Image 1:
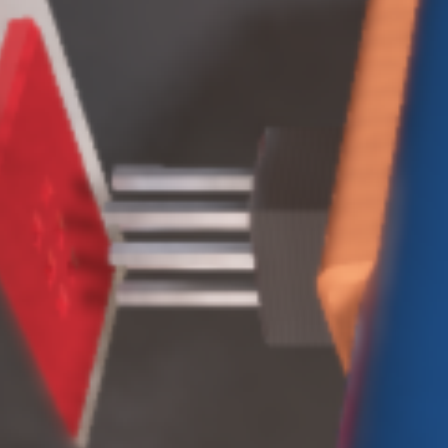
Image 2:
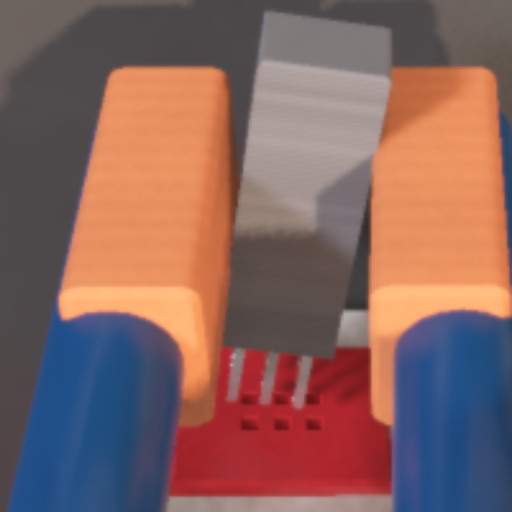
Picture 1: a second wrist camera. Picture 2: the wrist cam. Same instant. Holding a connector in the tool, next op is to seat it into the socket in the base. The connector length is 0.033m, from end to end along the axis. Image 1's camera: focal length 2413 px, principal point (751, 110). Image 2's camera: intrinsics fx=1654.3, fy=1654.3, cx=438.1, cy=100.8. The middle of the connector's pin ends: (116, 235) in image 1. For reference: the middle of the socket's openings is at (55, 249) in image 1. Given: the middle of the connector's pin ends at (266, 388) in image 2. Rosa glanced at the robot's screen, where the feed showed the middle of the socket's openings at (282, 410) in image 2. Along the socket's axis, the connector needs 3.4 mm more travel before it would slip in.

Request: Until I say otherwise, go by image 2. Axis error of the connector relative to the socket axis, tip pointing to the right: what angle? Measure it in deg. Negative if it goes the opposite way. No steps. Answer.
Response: -5
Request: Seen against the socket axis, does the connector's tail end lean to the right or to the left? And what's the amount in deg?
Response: right, 5°
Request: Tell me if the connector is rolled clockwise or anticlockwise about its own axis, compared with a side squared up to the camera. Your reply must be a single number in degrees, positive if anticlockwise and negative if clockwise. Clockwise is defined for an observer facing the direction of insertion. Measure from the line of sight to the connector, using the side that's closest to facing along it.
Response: 4
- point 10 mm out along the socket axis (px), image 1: (261, 237)
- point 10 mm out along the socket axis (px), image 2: (287, 322)
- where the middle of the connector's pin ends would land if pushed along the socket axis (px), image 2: (264, 417)
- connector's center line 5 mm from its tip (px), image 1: (221, 236)
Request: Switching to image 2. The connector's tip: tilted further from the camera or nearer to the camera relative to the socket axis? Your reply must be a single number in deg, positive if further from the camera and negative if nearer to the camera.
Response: -1
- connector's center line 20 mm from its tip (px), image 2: (300, 196)
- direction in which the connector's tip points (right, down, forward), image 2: [-0.18, 0.78, 0.60]
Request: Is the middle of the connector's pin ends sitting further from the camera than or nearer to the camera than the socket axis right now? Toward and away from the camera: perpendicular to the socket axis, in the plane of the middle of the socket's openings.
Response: nearer
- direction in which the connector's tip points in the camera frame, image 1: [-1.00, -0.01, -0.05]
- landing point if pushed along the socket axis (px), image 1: (45, 239)
